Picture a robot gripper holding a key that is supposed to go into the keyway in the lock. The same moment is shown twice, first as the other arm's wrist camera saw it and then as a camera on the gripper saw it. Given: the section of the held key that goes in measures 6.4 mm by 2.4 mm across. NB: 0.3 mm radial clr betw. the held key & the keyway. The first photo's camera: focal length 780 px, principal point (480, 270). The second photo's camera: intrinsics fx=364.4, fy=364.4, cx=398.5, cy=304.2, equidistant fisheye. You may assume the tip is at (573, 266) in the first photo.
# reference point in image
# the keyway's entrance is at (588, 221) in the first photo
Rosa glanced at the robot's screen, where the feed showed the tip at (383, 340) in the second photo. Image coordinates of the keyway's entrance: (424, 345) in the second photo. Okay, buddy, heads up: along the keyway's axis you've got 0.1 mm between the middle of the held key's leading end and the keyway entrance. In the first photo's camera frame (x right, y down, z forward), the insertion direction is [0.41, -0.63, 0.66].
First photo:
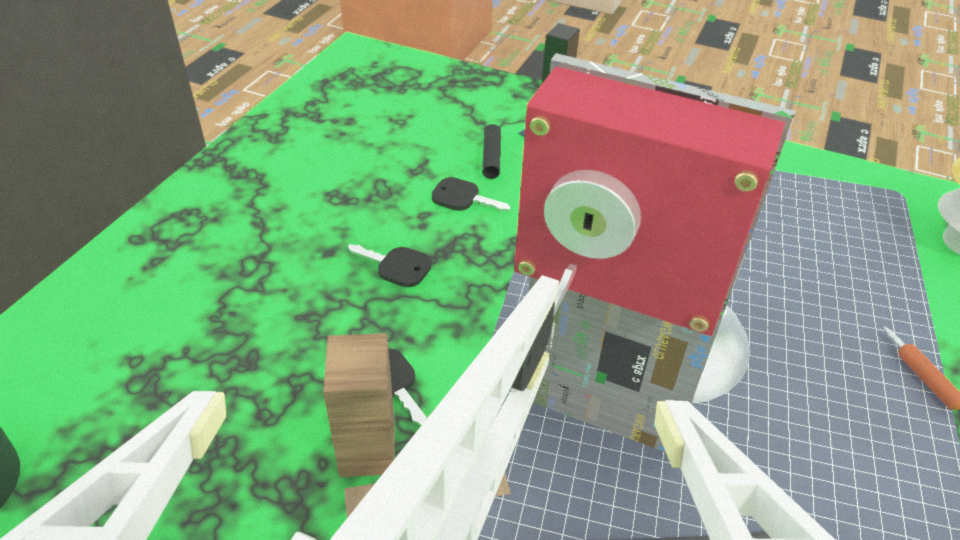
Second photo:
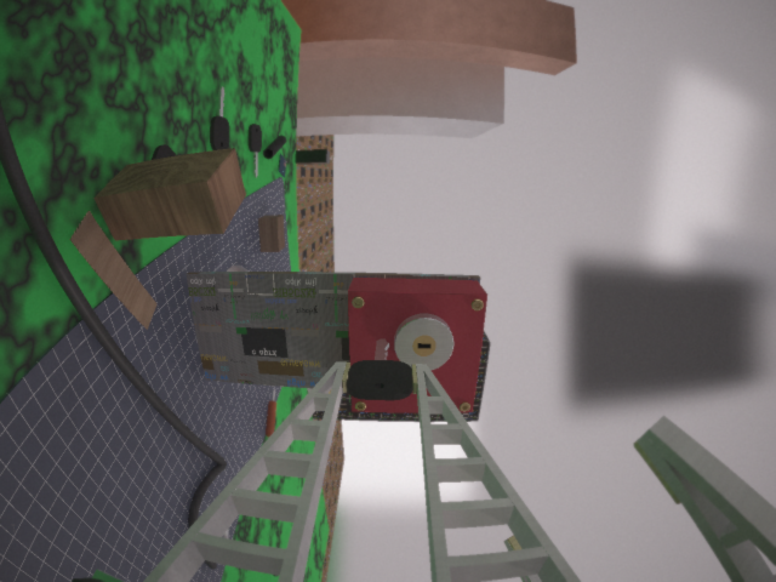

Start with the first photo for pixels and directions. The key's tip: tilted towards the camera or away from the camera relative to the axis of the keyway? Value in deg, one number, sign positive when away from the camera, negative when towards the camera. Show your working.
If it were straight, the key would be seen about 45° from end-on
It's seen about 45° from end-on
Its rear end leans 45 - 45 = 0°
Answer: 0
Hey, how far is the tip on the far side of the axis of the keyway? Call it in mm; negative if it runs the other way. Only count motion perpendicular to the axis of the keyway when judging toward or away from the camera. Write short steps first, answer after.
The first photo: tip at (573, 266), keyway at (588, 221)
The second photo: tip at (383, 340), keyway at (424, 345)
Let g be the gap along the axis, d the offset away from the first photo's camera, and s the offset to the right in the first photo
s ≈ 2.8 mm
In the first photo it looks 16.1 mm out along the axis: 0.66 g + 0.75 d - 0.01 s = 16.1
In the second photo it looks -20.5 mm across the axis (right is positive): -0.9 d - 0.43 s = -20.5
Solving: g = 0.1 mm, d = 21.4 mm
Answer: +21.4
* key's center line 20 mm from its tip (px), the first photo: (553, 304)
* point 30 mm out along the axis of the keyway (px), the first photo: (556, 279)
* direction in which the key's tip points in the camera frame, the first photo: [0.41, -0.63, 0.66]
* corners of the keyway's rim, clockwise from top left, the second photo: (417, 343), (431, 343), (430, 348), (417, 348)
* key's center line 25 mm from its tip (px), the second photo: (381, 364)
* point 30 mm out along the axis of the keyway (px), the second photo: (429, 375)
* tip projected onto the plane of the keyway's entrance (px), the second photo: (383, 340)
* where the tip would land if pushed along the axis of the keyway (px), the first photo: (573, 266)
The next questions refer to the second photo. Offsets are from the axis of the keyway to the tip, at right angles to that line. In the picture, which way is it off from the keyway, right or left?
left
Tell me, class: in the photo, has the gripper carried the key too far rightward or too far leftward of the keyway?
It has carried it too far leftward.
